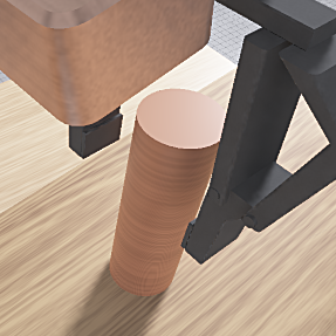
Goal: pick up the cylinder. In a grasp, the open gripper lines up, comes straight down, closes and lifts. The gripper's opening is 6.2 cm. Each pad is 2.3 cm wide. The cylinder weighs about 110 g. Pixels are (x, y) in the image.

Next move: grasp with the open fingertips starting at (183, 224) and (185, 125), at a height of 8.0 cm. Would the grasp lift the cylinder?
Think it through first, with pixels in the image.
Way in: clear.
The fingers overlap it by 3.0 cm from their tips.
Width at the pads: 3.6 cm
Once gripped, the pads press on it head-on.
Weight: about 110 g
Center of mass: (158, 205), 0.9 cm horizontally from the middle of where it's gripped
The pads can hold that.
Answer: Yes.
